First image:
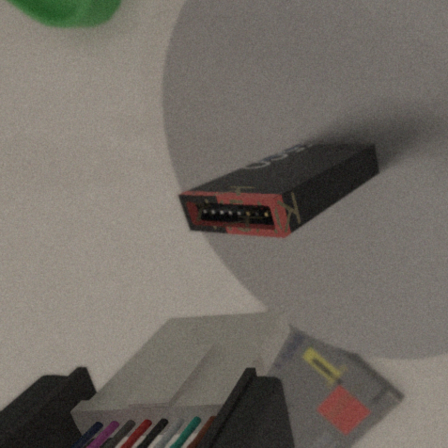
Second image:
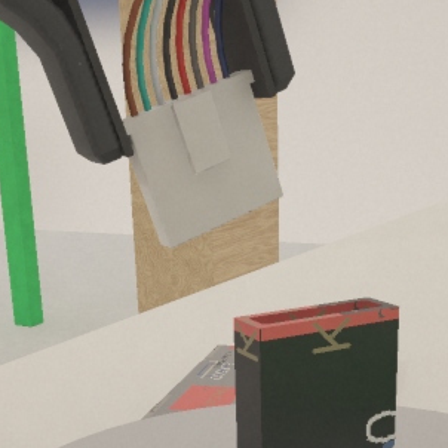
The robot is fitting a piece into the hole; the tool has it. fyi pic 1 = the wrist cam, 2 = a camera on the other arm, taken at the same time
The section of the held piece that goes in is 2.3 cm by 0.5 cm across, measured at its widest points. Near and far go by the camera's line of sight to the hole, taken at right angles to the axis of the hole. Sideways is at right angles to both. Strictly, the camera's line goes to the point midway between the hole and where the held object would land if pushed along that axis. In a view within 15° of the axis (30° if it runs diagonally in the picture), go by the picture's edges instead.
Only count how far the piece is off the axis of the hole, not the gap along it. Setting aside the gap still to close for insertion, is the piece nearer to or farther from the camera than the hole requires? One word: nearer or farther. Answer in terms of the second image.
farther

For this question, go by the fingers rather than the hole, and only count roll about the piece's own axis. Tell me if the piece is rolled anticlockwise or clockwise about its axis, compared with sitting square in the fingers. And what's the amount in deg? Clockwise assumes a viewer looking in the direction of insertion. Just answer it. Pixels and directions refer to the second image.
Anticlockwise, 4°

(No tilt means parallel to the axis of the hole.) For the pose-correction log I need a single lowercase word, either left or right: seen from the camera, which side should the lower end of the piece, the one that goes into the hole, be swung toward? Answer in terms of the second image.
left

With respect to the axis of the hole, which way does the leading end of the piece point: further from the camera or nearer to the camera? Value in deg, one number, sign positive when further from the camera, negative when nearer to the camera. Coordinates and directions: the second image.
+8

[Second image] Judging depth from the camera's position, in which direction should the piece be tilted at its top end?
Away from the camera's position
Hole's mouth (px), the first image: (229, 215)
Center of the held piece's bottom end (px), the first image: (230, 324)
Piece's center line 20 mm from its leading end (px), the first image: (164, 411)
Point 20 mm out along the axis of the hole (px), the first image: (140, 262)
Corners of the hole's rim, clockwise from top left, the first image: (185, 201), (269, 205), (276, 230), (193, 224)
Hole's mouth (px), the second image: (317, 311)
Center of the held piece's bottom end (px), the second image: (223, 221)
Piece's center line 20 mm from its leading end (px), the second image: (185, 107)
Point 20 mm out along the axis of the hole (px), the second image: (317, 189)
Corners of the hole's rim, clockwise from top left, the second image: (247, 318), (365, 299), (385, 305), (263, 324)
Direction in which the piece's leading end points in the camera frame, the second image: [0.33, 0.86, 0.40]
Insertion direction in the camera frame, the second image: [0.04, 0.95, 0.32]
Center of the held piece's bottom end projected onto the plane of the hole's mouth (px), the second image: (225, 301)
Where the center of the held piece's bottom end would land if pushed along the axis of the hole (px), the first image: (280, 283)

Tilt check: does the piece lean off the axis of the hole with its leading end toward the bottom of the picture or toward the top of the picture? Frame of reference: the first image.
Up

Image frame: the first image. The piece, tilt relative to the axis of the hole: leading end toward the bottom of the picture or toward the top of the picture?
Up
